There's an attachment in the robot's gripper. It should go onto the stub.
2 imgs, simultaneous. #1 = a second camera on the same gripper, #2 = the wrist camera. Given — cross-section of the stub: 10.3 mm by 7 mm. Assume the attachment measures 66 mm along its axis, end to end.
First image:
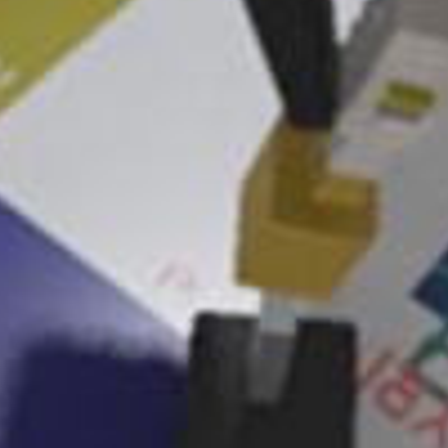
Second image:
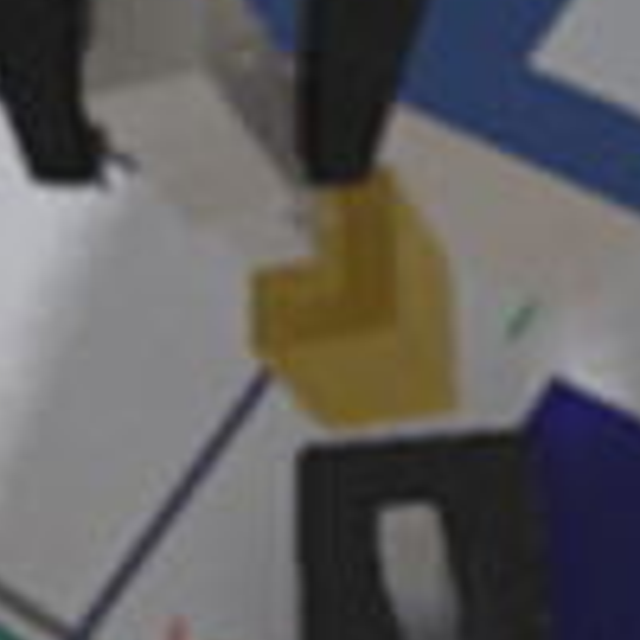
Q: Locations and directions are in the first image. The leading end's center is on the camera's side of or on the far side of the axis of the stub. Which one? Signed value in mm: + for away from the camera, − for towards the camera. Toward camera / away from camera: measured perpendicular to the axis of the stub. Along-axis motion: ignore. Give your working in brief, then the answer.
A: The first image: leading end at (283, 241), stub at (278, 308)
The second image: leading end at (387, 346), stub at (408, 543)
Let g be the gap along the axis, d the offset away from the first image's camera, and s the offset to the right in the first image
s ≈ -1.3 mm
In the first image it looks 10.6 mm out along the axis: 0.43 g + 0.9 d + 0.01 s = 10.6
In the second image it looks 21.9 mm out along the axis: 0.37 g - 0.87 d + 0.31 s = 21.9
Solving: g = 41.4 mm, d = -8.0 mm
Answer: -8.0
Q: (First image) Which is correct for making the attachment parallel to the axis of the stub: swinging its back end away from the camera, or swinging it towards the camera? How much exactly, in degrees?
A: Towards, 2°
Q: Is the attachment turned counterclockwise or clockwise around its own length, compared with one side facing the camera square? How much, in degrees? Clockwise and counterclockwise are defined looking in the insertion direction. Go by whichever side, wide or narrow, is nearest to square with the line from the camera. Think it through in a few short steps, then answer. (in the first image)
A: Across its leading end, its midline runs from (234, 232) to (331, 251)
Square to the camera, that would run from (241, 214) to (326, 269)
So it's rolled about 25° counterclockwise
Answer: Counterclockwise, 25°
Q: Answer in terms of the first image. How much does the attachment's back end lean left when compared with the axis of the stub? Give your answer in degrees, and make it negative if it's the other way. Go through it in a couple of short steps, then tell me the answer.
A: Leading end at (283, 241)
50 mm back along its center line: (395, 69)
If it were straight, that would be at (319, 59)
The difference has a component of 77.0 px right
At about 7.77 px/mm, that's 77.0 / 7.77 = 9.9 mm
Its back end leans asin(9.9 / 50) = 11° that way, so its leading end points left
Answer: -11
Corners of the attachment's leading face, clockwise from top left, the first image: (239, 180), (334, 199), (329, 304), (230, 287)
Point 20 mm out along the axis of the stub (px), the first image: (288, 260)
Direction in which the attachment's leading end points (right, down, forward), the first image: [-0.38, 0.45, 0.81]
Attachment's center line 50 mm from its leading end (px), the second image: (215, 116)
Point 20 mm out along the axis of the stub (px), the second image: (391, 483)
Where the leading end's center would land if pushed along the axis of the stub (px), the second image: (423, 487)
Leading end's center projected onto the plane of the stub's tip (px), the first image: (264, 344)
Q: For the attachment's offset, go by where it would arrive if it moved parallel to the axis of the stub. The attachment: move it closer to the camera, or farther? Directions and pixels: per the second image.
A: Closer
